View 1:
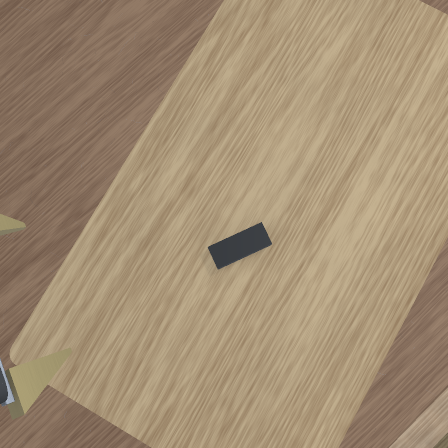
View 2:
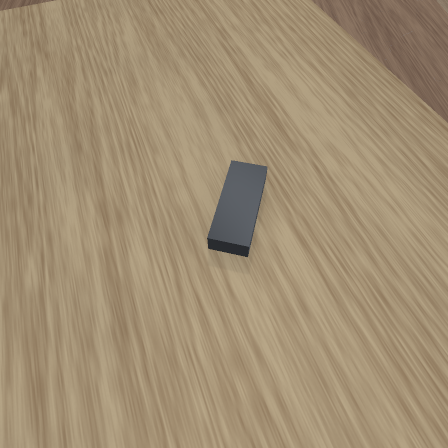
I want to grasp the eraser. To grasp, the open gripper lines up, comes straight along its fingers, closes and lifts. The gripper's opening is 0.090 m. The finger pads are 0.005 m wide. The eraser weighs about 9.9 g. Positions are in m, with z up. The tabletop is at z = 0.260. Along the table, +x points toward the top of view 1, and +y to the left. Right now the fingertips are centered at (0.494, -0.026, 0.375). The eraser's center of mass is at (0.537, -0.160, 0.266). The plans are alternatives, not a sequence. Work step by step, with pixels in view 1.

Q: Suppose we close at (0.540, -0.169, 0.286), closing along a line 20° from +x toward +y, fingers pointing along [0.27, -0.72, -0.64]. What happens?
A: Open fingertips: (231, 190) and (269, 289)
Their height above the table: 0.026 m
Way in: clear.
Between the pads: nothing. They close 0.016 m to the side of it.
Answer: The fingers miss it, and close on air.

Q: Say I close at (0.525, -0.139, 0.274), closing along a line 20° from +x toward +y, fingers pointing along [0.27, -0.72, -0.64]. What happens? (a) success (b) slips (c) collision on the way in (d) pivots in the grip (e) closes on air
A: Open fingertips: (197, 209) and (233, 307)
Their height above the table: 0.014 m
Way in: clear.
Between the pads: nothing. They close 0.001 m to the side of it.
Answer: e

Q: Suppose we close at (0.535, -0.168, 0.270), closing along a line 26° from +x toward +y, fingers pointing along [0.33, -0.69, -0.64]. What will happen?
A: Open fingertips: (226, 201) and (272, 294)
Their height above the table: 0.010 m
Way in: clear.
The fingers overlap it by 0.006 m from their tips.
Width at the pads: 0.020 m
Once gripped, the pads press on it head-on.
Weight: about 9.9 g
Center of mass: (239, 245)
The pads can hold that.
Answer: It's held firmly, and lifts cleanly.
